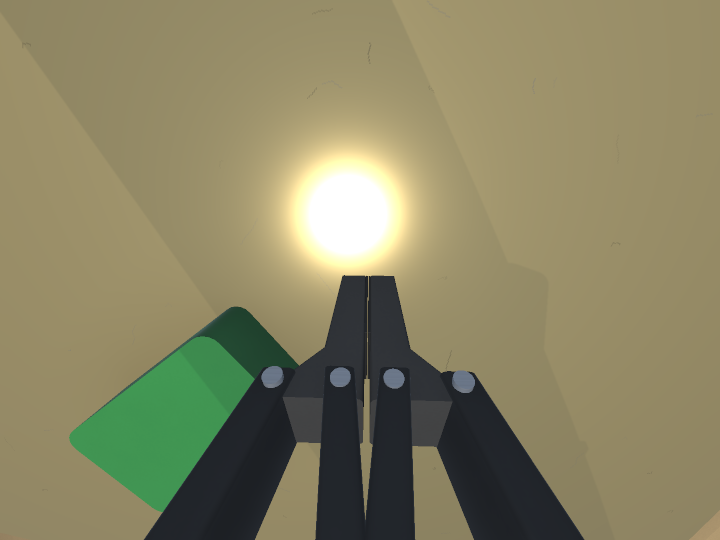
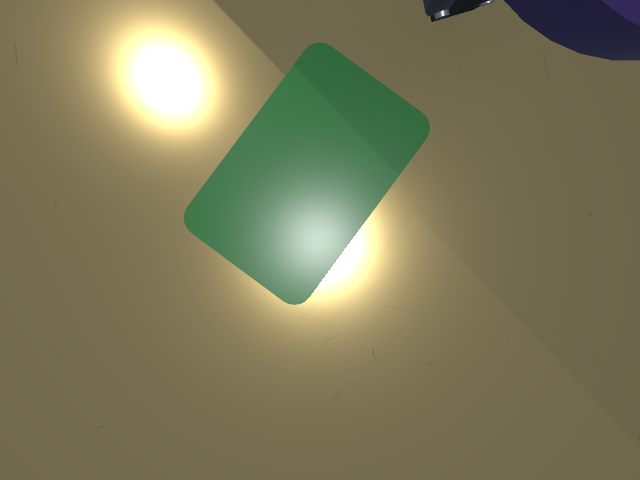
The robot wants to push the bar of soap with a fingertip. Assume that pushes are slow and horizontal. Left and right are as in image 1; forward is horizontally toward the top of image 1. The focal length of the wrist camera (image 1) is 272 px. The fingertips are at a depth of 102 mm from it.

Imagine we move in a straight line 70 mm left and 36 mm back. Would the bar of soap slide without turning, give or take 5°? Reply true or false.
false
